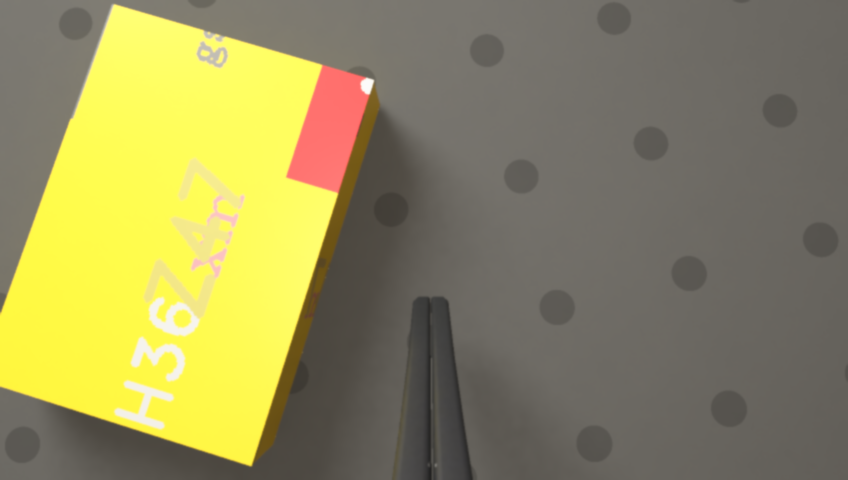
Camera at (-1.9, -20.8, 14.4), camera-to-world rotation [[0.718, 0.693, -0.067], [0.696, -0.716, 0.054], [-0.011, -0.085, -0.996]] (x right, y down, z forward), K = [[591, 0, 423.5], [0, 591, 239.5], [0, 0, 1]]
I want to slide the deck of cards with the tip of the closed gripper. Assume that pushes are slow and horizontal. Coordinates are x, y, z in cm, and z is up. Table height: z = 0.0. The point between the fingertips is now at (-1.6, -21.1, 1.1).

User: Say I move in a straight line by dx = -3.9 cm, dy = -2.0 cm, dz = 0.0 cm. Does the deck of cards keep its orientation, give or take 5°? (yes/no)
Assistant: yes
